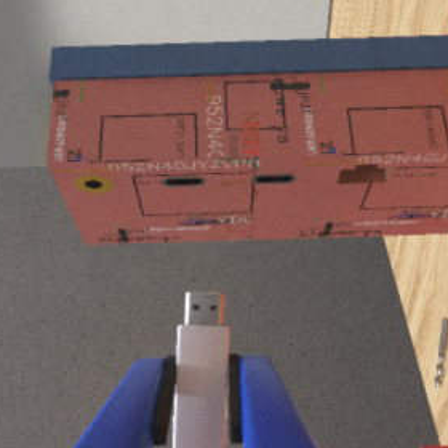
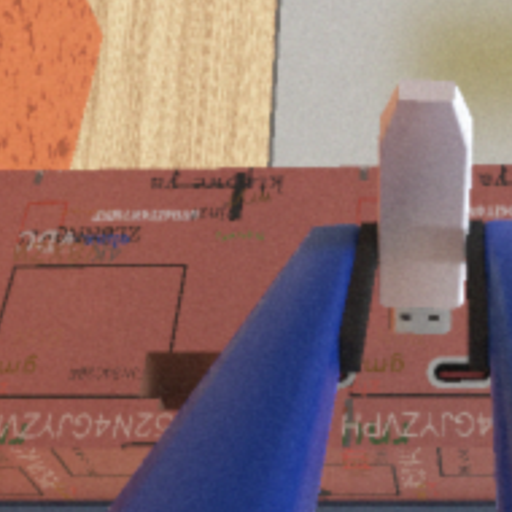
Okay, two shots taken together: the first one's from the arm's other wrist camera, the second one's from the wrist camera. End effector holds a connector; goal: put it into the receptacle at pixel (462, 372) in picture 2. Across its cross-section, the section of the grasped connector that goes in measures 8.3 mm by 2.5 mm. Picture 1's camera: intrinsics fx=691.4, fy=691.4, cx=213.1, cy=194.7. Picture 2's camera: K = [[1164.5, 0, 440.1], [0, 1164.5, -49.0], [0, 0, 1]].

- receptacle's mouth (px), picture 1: x=183, y=181
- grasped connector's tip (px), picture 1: x=205, y=292
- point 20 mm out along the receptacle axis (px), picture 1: x=184, y=258
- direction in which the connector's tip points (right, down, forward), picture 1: [0.04, -0.98, 0.19]
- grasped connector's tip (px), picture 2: x=419, y=327
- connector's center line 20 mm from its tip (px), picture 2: x=422, y=215
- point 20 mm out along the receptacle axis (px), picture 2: x=459, y=313
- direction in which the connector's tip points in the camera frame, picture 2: [-0.03, 0.85, 0.52]
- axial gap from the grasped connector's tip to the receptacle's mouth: 30.7 mm
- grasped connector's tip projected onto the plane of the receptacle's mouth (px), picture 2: x=429, y=417
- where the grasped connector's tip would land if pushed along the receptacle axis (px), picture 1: x=203, y=167
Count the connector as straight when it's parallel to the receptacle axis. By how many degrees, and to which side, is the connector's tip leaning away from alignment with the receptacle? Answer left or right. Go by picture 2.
5 degrees, left
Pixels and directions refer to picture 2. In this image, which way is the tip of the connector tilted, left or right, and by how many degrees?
Left, 5 degrees
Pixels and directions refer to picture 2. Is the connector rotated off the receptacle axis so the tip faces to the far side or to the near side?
near side
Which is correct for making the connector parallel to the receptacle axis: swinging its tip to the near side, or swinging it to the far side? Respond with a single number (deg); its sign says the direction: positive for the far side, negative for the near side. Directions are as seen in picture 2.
15
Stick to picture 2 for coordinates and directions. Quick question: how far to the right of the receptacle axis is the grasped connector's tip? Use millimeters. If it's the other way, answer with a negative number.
-5.5
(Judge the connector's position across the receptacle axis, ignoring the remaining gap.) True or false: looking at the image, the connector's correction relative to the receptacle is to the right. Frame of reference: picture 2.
True
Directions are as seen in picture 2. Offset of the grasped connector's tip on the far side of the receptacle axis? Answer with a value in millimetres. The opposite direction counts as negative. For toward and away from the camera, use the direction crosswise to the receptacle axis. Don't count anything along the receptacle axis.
-6.5
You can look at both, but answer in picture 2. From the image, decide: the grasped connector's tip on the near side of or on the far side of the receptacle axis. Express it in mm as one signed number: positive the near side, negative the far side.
6.5
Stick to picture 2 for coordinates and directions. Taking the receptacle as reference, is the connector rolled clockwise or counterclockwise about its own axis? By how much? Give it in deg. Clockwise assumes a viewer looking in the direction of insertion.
1° counterclockwise
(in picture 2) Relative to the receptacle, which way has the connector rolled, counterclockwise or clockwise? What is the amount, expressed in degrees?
1° counterclockwise
